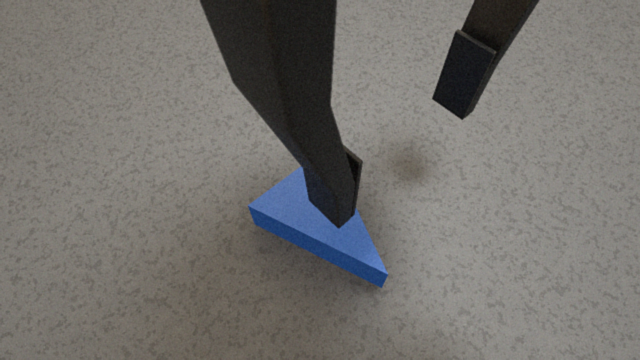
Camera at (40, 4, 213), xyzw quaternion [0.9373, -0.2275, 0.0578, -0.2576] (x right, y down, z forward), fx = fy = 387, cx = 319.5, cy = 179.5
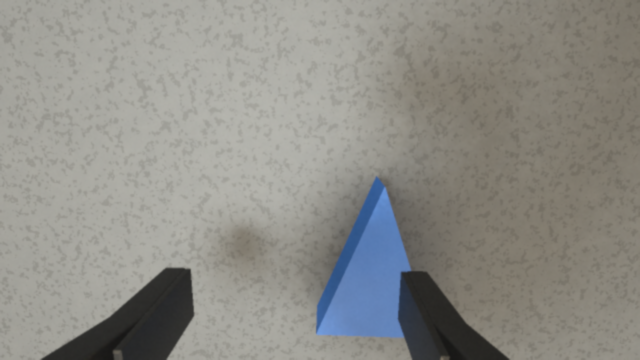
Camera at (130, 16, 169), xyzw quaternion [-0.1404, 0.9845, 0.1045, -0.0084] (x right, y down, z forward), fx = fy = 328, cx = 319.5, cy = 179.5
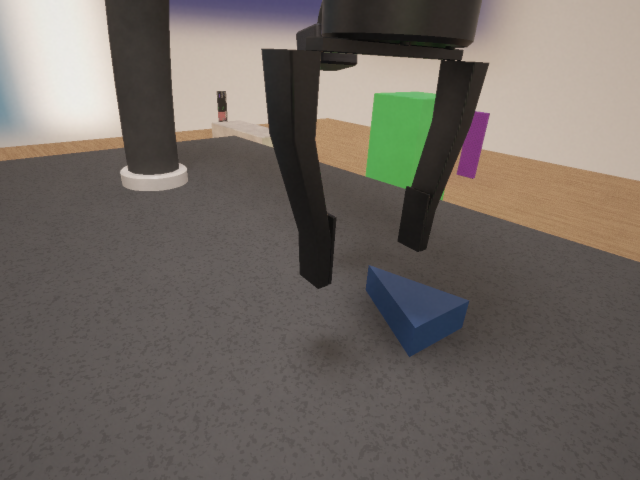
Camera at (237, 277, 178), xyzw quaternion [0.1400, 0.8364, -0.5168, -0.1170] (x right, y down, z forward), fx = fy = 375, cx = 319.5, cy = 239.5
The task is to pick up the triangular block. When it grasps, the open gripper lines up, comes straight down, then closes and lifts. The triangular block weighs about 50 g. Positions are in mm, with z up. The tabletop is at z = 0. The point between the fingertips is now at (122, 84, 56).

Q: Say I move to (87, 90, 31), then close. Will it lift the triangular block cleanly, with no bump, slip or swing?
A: No
